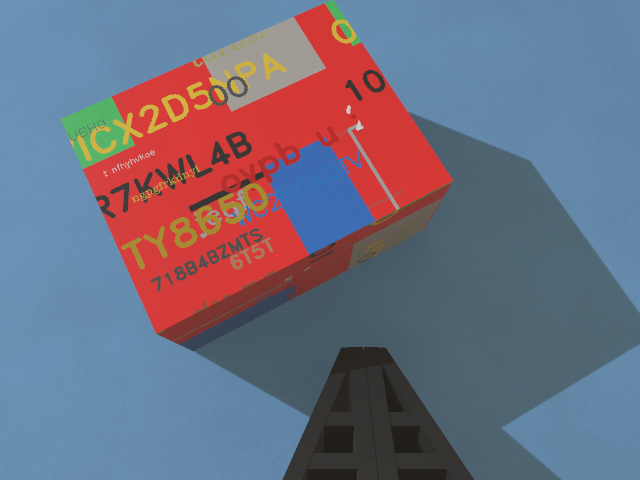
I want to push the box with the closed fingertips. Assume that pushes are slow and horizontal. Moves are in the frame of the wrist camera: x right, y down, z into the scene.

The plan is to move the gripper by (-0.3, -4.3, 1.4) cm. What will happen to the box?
It slides, and turns counterclockwise by about 30° (seen from above).

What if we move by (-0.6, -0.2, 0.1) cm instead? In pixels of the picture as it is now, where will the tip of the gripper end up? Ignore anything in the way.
(336, 362)

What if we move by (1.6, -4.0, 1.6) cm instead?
(421, 195)

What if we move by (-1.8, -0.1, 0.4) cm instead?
(280, 366)
